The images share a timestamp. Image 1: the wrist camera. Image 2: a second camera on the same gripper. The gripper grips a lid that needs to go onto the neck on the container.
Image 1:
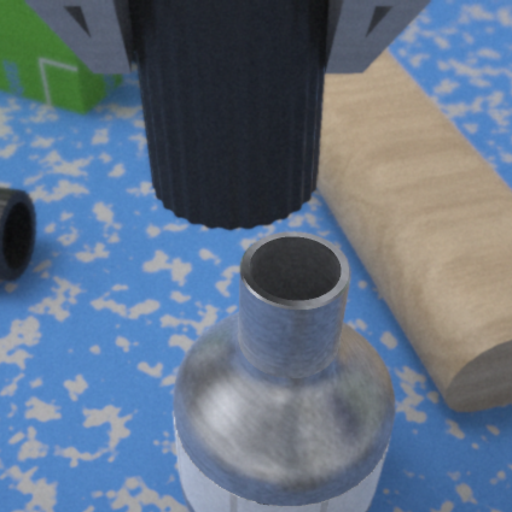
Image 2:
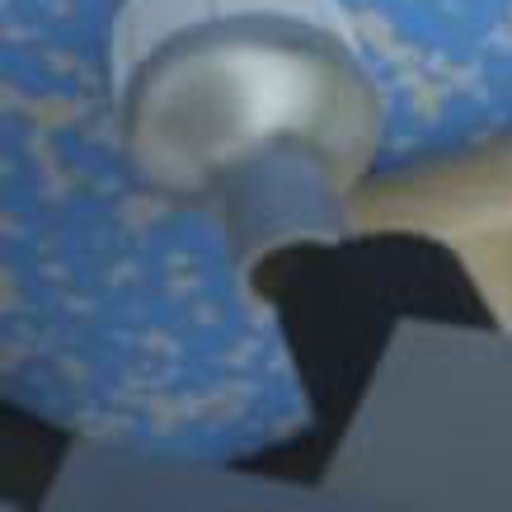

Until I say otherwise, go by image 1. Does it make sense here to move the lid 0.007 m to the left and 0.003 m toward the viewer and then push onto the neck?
Not yet. That move goes the wrong way. Shift the lid 0.007 m to the right and 0.003 m toward the viewer. Then push it straight on.
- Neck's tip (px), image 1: (295, 267)
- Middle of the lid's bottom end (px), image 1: (234, 176)
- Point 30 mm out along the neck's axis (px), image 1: (319, 10)
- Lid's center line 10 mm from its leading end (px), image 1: (232, 92)
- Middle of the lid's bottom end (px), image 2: (371, 296)
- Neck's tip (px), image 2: (300, 274)
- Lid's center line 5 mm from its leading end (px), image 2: (389, 333)
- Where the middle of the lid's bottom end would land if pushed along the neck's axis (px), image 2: (342, 226)
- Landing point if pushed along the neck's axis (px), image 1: (234, 244)
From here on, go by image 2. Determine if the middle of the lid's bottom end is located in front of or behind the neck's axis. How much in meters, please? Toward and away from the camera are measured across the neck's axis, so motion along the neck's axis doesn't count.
In front, 0.005 m
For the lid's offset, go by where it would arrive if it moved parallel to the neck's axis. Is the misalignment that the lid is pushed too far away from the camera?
No
